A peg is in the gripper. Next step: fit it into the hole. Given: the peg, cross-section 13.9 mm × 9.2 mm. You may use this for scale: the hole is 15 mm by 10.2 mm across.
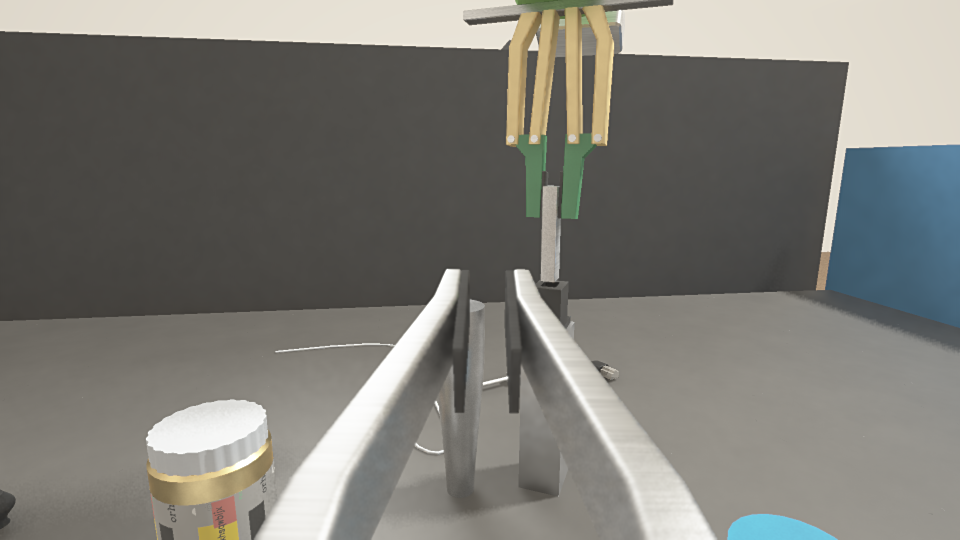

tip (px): [549, 279]
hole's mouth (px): [550, 284]
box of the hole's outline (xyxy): [539, 281, 560, 287]
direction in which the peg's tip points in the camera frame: [0.00, 0.98, 0.21]
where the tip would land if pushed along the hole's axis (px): [549, 284]
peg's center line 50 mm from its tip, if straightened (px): [552, 202]
